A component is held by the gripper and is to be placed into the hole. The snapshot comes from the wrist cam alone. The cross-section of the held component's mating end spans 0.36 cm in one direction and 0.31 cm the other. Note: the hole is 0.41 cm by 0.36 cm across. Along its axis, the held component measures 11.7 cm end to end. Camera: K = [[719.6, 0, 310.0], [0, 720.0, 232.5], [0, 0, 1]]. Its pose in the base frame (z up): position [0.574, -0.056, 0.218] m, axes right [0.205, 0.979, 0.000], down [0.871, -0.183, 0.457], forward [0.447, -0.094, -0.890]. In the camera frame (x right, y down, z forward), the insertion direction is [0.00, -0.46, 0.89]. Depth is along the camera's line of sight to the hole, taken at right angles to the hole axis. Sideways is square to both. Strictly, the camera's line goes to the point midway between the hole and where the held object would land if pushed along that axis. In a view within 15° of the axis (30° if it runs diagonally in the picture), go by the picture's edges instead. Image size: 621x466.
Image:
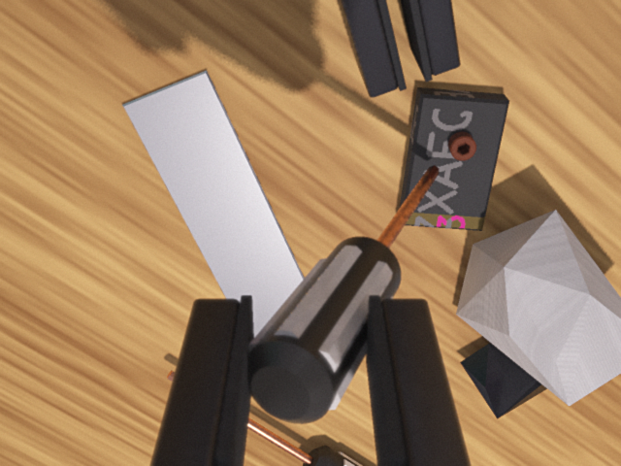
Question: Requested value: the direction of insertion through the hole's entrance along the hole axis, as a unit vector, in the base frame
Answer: [0.00, 0.00, -1.00]
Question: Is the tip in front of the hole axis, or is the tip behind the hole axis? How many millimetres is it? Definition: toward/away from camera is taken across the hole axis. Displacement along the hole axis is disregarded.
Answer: Behind, 1.1 mm
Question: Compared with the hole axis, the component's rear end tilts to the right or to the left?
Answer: Left
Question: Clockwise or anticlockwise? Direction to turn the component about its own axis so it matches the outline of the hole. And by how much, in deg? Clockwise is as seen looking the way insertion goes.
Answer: Clockwise, 5°
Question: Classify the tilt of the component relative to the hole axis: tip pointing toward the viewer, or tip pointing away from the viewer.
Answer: Away
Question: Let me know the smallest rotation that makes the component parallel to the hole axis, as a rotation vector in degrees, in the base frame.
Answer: [-21, 6, 0]
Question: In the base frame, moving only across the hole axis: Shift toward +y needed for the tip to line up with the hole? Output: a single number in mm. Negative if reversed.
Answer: +9.9
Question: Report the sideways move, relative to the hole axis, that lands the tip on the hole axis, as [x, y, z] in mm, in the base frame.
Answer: [-4.0, 9.9, 0.0]
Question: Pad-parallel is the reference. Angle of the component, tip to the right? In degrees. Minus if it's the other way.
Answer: +21
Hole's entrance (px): (463, 149)
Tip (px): (434, 170)
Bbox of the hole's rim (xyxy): [457, 142, 469, 155]
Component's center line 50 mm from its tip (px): (389, 235)
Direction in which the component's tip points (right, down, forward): [0.37, -0.39, 0.84]
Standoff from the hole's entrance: 2.6 mm
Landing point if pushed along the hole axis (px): (432, 167)
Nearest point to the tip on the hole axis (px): (465, 152)
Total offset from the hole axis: 10.7 mm
